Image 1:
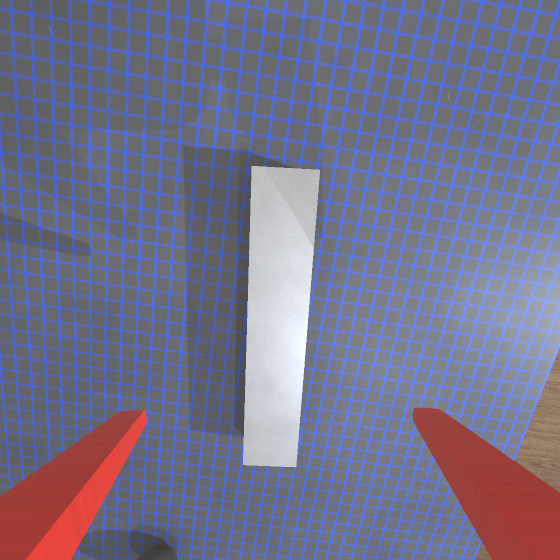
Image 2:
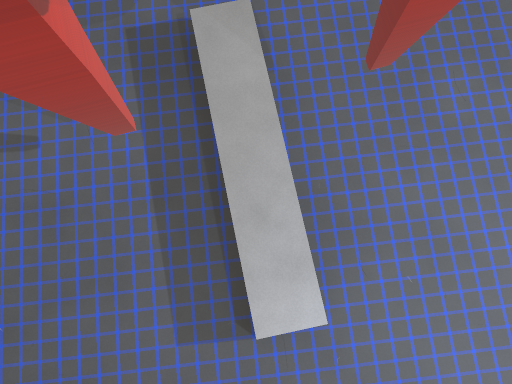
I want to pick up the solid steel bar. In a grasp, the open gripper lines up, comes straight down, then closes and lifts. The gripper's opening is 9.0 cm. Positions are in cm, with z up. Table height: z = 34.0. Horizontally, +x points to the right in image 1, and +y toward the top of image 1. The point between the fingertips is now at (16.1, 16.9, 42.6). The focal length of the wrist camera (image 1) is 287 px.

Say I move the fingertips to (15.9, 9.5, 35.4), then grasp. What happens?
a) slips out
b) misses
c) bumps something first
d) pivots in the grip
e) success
d
